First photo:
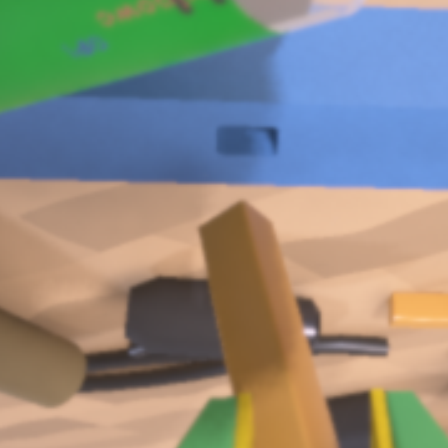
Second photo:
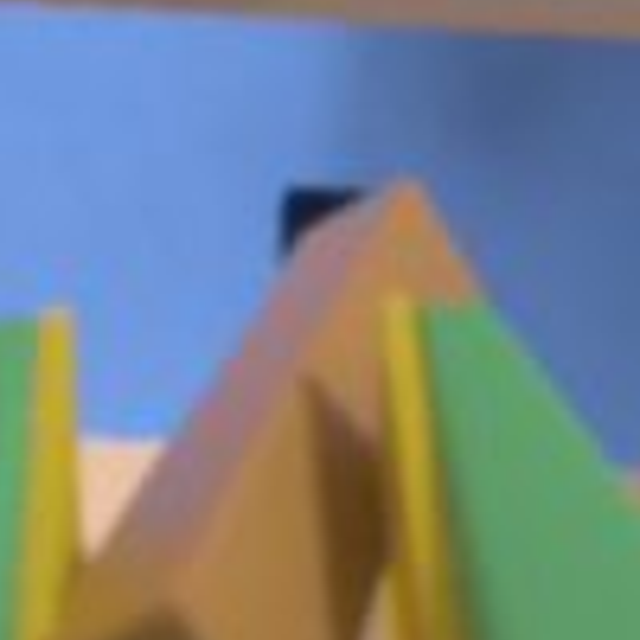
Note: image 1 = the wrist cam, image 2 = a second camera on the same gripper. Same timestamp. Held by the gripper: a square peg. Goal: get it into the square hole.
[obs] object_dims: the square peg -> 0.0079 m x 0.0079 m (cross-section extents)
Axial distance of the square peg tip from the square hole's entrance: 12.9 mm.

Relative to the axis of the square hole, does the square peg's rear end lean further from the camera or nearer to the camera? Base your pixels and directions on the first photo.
Nearer
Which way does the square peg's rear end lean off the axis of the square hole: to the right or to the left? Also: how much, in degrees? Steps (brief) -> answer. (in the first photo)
Tip at [235, 224]
20 mm back along its center line: [267, 354]
If it were straight, that would be at [229, 376]
The difference has a component of 37.5 px to the right
At about 8.25 px/mm, that's 37.5 / 8.25 = 4.5 mm
Its rear end leans asin(4.5 / 20) = 13° that way, so its tip points to the left
Answer: 13° right
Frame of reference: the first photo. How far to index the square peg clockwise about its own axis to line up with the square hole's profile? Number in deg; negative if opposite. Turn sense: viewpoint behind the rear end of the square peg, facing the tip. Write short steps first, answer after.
Across its tip, its midline runs from [212, 238] to [258, 209]
Matched to the square hole, that would run from [206, 229] to [263, 219]
So it's rolled about 34° anticlockwise
Answer: 34
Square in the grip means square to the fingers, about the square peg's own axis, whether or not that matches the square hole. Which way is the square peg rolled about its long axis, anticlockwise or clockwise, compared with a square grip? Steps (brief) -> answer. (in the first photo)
Across its tip, its midline runs from [212, 238] to [258, 209]
Square in the fingers, that would run from [206, 230] to [263, 218]
So it's rolled about 31° anticlockwise
Answer: Anticlockwise
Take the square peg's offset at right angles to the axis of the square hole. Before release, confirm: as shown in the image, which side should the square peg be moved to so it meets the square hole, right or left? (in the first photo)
Right
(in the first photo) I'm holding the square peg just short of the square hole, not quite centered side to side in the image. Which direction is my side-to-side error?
Leftward.
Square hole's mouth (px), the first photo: [247, 141]
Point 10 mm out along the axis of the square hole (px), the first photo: [245, 205]
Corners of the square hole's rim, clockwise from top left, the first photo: [216, 125], [279, 127], [277, 156], [217, 154]
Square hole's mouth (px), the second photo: [348, 261]
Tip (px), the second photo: [389, 265]
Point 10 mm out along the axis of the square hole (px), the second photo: [362, 264]
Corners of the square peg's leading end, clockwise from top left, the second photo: [296, 238], [409, 170], [485, 293], [369, 361]
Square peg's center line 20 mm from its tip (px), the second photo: [330, 386]
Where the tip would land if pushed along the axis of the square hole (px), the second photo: [369, 262]
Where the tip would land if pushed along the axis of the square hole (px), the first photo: [238, 141]
